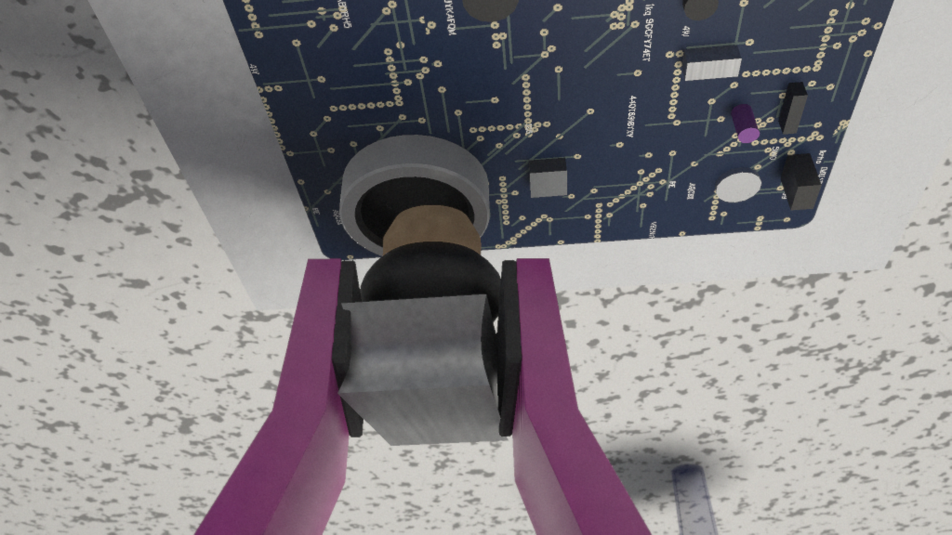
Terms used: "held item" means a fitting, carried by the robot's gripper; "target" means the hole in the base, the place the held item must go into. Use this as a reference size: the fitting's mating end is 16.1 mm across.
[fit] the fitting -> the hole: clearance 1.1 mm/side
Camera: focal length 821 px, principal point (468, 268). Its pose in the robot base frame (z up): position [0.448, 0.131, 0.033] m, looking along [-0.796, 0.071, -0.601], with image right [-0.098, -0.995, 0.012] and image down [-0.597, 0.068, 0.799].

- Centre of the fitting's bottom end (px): (432, 222)
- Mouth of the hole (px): (414, 217)
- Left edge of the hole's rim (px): (360, 216)
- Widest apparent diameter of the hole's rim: 108 px
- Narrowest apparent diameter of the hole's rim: 70 px
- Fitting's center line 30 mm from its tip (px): (433, 398)
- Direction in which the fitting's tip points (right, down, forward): [-0.02, -0.92, 0.40]
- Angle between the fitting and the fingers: 13°
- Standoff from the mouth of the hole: 2.2 mm
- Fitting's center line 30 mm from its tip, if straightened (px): (428, 381)
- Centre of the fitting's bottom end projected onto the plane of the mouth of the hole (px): (432, 212)

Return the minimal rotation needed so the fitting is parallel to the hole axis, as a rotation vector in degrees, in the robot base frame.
[1, 13, 0]

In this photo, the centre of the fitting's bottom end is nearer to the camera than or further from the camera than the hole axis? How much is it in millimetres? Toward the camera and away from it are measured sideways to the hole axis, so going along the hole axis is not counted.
Nearer, 1.5 mm

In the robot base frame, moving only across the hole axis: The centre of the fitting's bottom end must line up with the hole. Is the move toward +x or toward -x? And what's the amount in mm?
-x, 1.0 mm

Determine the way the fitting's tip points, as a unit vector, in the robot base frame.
[0.23, -0.01, -0.97]

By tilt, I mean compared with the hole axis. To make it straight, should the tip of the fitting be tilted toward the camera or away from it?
The tip should be tilted 13° away from the camera.

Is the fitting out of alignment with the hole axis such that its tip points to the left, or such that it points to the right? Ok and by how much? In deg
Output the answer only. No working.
Left, 1°

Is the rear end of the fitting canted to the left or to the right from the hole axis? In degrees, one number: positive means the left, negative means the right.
-1

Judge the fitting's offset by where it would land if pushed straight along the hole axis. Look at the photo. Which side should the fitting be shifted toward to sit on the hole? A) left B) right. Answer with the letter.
A

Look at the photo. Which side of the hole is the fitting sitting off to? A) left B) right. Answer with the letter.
B
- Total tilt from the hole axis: 13°
